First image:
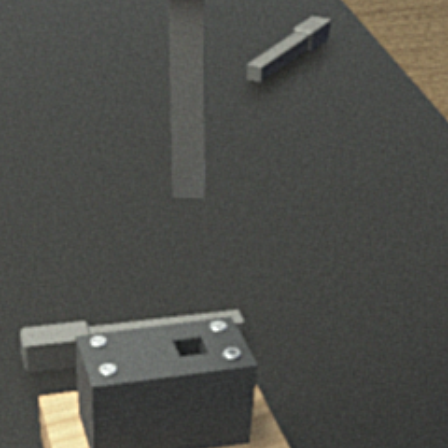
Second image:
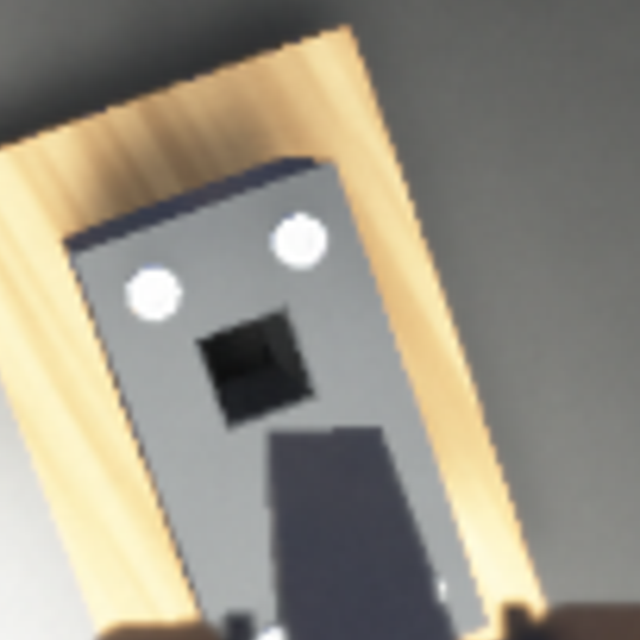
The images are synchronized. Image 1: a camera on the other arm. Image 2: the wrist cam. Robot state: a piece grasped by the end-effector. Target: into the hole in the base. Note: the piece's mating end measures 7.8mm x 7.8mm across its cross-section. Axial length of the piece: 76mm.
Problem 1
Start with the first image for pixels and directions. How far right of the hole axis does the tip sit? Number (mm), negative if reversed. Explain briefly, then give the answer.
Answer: Tip at (188, 192), hole at (191, 345)
Gap along the axis ≈ 45.6 mm
Pushed straight in, it lands at (182, 342)
Its miss has a component of 8.9 px left
Scale that way ≈ 3.61 px/mm
Offset = 8.9 / 3.61 = 2.5 mm
Answer: -2.5

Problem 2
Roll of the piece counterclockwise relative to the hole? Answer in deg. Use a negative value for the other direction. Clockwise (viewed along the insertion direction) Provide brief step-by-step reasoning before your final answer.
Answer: Across its tip, its midline runs from (173, 193) to (204, 192)
Matched to the hole, that would run from (173, 194) to (203, 190)
So it's rolled about 17° clockwise
Answer: -17

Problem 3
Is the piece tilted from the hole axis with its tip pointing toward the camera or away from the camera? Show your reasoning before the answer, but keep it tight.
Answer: Tip at (188, 192)
30 mm back along its center line: (187, 71)
If it were straight, that would be at (194, 76)
The difference has a component of 5.8 px away from the camera
At about 1.61 px/mm, that's 5.8 / 1.61 = 3.6 mm
Its back end leans asin(3.6 / 30) = 7° that way, so its tip points toward the camera
Answer: Toward

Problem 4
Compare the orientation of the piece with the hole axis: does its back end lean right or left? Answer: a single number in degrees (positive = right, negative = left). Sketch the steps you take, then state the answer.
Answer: Tip at (188, 192)
30 mm back along its center line: (187, 71)
If it were straight, that would be at (194, 76)
The difference has a component of 6.7 px left
At about 4.26 px/mm, that's 6.7 / 4.26 = 1.6 mm
Its back end leans asin(1.6 / 30) = 3° that way, so its tip points right
Answer: -3

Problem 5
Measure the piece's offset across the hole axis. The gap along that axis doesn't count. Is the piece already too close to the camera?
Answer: No
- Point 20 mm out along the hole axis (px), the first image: (194, 284)
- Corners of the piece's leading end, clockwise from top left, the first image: (174, 188), (204, 187), (204, 198), (172, 198)
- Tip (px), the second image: (324, 484)
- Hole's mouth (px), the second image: (256, 368)
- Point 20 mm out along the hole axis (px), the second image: (290, 397)
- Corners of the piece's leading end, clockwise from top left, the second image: (265, 430), (380, 425), (383, 537), (269, 541)
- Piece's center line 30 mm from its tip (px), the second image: (352, 610)
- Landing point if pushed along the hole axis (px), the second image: (239, 396)
